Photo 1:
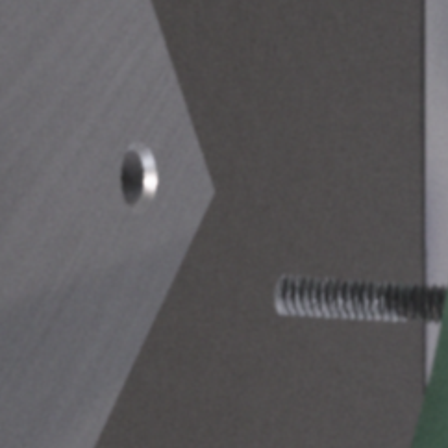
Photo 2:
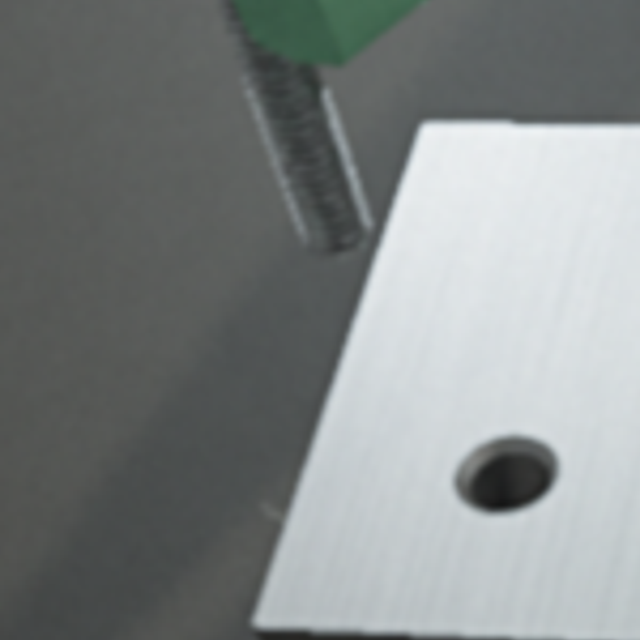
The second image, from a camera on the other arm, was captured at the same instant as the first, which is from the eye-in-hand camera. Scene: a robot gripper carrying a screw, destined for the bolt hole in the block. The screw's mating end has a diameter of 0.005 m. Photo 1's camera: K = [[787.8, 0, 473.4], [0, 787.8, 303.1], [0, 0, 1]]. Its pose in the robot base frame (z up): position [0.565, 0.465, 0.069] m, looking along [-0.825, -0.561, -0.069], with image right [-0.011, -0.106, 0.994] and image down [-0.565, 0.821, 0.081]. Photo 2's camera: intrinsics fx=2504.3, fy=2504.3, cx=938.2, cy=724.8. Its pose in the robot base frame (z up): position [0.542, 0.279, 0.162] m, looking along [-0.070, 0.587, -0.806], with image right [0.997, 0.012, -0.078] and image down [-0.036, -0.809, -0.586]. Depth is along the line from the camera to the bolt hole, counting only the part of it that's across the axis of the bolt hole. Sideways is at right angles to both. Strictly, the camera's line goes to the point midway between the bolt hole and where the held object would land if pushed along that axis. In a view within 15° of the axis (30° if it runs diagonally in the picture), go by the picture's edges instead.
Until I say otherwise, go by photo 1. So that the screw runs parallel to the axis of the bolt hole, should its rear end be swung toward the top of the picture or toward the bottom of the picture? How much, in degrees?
1° down
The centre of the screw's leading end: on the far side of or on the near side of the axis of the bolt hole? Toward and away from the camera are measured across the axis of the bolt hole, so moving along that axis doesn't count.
far side
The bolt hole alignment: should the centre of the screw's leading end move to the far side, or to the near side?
near side
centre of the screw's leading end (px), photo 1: (280, 294)
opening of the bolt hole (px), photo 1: (139, 178)
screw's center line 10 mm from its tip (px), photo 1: (362, 299)
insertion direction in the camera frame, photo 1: [-0.99, -0.08, 0.07]
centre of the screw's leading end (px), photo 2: (338, 237)
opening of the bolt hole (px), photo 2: (506, 474)
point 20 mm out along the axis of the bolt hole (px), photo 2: (444, 282)
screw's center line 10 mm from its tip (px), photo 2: (302, 131)
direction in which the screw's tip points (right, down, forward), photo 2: [0.06, 0.57, 0.82]
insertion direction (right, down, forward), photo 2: [0.08, 0.59, 0.81]
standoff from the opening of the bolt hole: 17 mm
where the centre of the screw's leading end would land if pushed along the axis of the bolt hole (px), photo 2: (397, 399)
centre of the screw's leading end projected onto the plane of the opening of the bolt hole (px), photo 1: (144, 283)
